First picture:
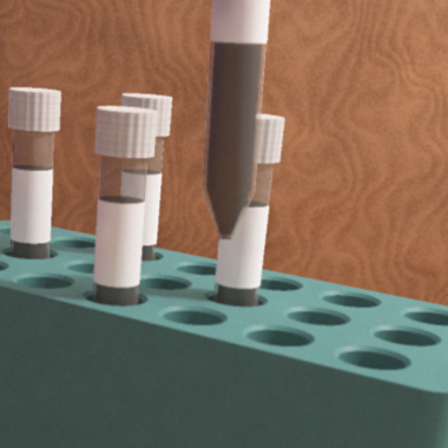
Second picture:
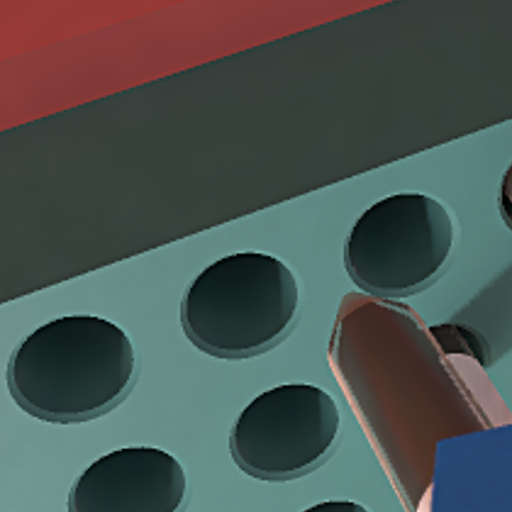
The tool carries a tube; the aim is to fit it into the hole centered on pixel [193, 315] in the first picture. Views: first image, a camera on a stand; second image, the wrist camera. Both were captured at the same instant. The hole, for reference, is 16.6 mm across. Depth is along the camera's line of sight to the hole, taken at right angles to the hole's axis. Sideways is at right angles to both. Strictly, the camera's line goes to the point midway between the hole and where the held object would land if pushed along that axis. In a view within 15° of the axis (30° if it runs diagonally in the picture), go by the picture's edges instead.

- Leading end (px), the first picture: (225, 237)
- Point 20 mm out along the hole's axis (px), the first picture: (199, 242)
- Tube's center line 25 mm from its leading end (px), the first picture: (232, 134)
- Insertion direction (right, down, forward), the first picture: [-0.07, 0.94, 0.35]
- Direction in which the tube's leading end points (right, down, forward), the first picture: [-0.03, 0.93, 0.37]
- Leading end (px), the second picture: (352, 302)
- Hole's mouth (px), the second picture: (403, 245)
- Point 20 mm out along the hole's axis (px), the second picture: (446, 312)
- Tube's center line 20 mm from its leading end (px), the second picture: (398, 380)
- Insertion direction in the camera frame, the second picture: [-0.37, -0.42, 0.83]
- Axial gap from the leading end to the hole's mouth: 24.8 mm
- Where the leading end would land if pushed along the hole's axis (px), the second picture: (305, 216)
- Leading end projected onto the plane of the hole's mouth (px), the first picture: (215, 334)
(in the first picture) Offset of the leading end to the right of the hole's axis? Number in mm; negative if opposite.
+6.4
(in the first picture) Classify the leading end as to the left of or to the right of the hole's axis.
Right
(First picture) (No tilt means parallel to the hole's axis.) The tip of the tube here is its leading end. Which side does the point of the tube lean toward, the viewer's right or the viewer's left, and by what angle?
The viewer's right, 2°
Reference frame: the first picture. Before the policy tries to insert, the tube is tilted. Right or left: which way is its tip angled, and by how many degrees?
Right, 2 degrees
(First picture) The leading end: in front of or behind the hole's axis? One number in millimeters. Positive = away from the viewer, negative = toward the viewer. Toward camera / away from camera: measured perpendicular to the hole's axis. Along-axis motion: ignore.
-15.4
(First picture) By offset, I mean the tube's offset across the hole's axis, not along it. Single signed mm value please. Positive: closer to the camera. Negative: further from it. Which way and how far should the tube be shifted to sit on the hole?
-15.4
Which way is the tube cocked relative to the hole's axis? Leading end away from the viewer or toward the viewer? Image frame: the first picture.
Away
